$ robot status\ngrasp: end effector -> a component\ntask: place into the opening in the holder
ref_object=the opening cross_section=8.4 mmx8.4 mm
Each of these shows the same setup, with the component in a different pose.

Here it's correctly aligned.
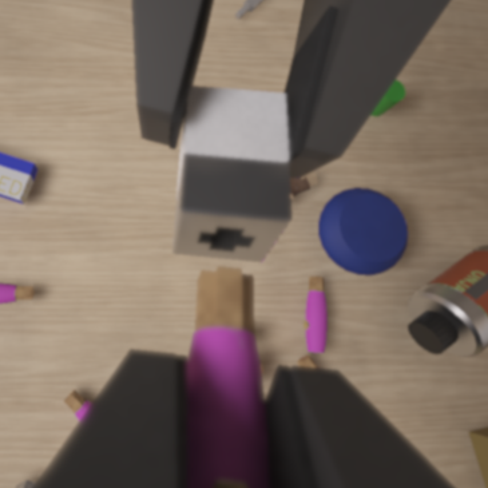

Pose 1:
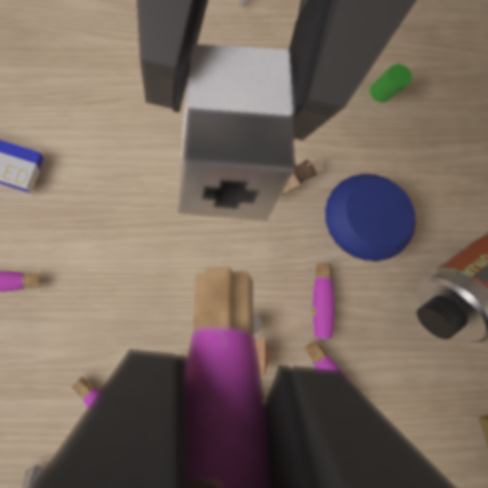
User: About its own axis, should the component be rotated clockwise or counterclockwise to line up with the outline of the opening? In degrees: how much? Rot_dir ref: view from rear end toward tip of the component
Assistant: clockwise, 24°
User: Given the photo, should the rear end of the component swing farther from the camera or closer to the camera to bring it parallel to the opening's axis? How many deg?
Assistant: closer, 1°
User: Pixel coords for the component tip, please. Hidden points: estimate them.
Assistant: x=224, y=275
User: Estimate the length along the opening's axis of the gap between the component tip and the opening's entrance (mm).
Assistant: 12.5 mm

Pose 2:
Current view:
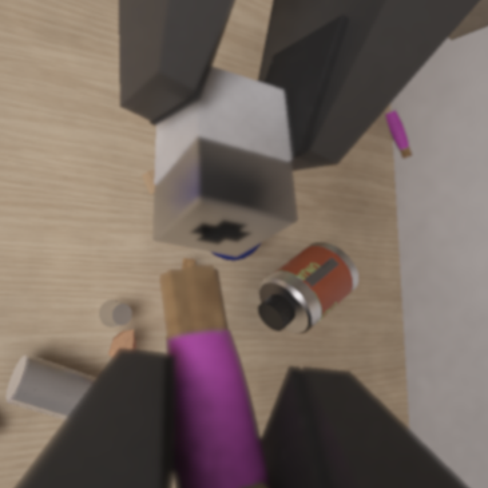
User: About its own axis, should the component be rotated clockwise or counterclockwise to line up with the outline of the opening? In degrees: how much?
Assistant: counterclockwise, 3°
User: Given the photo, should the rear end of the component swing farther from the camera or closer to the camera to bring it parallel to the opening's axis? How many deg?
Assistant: closer, 8°
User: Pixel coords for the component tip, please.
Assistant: x=188, y=271
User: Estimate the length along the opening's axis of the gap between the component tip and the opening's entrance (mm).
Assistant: 6.3 mm

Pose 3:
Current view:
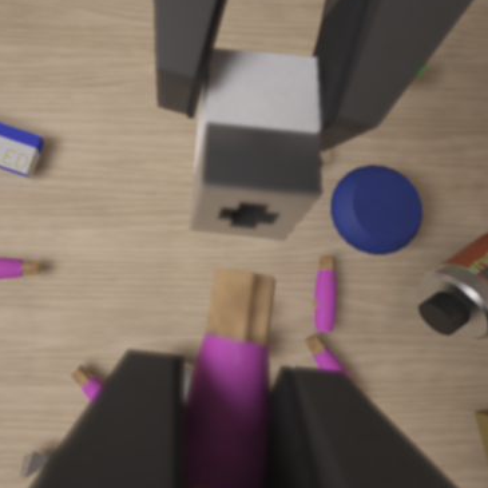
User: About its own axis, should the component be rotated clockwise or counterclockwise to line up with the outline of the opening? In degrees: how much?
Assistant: clockwise, 22°
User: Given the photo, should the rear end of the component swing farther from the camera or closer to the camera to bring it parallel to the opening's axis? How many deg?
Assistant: closer, 13°
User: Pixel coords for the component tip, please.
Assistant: x=245, y=273
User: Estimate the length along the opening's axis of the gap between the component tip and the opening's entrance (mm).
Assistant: 8.8 mm

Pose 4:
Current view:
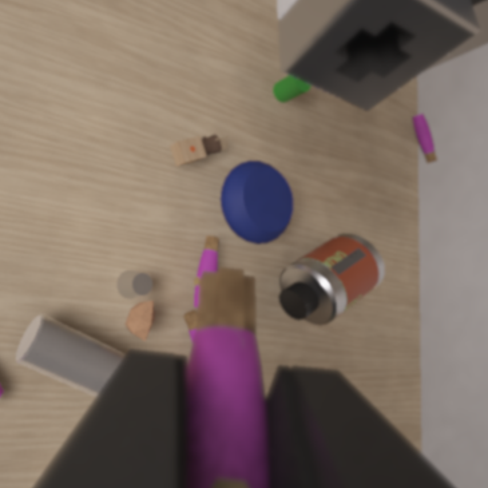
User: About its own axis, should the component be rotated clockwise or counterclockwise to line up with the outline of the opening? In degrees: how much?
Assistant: clockwise, 23°
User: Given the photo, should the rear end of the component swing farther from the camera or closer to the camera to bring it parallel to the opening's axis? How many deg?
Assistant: farther, 2°
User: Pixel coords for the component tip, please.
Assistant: x=226, y=277
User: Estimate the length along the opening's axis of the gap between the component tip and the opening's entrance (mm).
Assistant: 22.4 mm
